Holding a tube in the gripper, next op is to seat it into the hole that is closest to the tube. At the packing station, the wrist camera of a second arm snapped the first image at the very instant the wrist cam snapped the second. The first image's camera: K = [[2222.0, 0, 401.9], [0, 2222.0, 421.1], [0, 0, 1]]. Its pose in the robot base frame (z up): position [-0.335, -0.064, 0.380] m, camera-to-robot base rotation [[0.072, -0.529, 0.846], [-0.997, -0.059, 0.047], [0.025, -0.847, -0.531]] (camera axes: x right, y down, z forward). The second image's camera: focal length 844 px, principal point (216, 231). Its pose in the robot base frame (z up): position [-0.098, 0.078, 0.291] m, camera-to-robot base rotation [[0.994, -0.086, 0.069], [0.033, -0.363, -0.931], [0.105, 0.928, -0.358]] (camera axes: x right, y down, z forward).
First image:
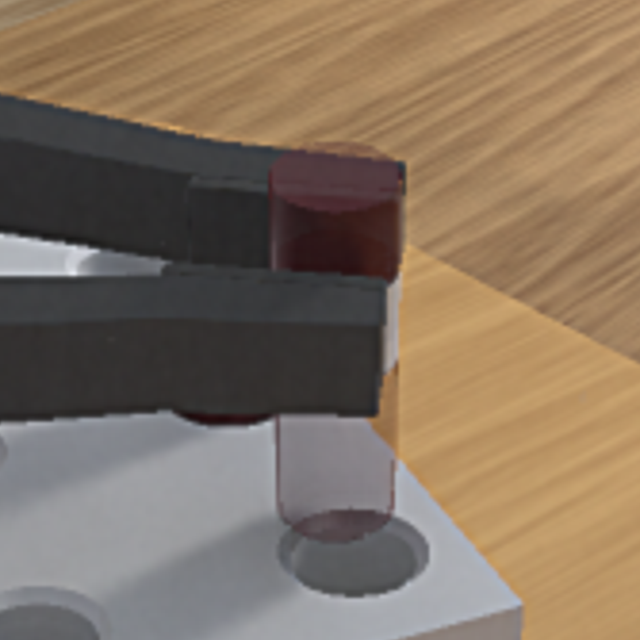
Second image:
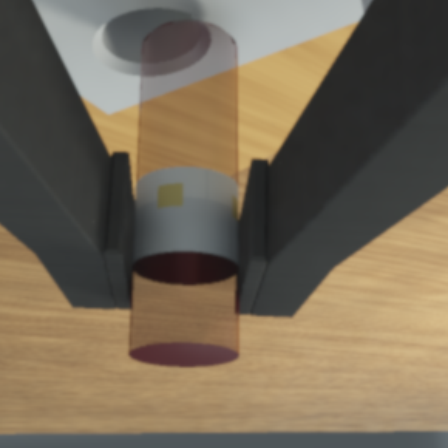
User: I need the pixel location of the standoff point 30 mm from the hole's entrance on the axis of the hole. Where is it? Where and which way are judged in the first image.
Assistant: (356, 356)

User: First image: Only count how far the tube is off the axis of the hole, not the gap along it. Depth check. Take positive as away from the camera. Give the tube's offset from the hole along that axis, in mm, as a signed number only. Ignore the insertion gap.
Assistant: +6

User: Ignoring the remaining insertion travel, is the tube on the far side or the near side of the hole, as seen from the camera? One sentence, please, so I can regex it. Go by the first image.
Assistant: It is on the far side.

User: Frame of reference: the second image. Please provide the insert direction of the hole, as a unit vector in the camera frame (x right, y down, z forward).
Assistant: [-0.10, -0.93, 0.36]

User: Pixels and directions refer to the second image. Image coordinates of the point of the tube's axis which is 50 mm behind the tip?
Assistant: (184, 340)

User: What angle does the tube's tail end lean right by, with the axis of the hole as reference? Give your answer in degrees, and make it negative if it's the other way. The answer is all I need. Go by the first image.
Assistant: -1

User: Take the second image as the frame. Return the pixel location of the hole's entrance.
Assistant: (152, 44)

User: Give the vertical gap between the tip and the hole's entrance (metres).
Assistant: 0.003 m

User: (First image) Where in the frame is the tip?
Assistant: (335, 507)

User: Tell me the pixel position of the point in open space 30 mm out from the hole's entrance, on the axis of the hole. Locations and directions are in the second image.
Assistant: (167, 206)

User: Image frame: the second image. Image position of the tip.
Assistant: (189, 45)

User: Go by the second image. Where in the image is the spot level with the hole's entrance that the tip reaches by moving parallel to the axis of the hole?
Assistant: (188, 31)

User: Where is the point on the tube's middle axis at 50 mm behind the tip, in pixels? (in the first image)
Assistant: (335, 191)

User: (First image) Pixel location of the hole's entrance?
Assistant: (353, 551)

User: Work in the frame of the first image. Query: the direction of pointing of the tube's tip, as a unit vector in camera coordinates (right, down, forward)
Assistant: [-0.02, 0.78, 0.62]

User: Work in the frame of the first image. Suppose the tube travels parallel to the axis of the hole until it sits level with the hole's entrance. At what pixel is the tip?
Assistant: (335, 524)

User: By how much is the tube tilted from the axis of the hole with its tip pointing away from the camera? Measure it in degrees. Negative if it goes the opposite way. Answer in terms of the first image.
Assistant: 6

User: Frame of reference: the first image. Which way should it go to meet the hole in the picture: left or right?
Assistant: Right

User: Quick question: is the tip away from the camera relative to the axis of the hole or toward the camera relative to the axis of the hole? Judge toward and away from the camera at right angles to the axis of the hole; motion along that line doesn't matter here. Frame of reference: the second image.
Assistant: Toward
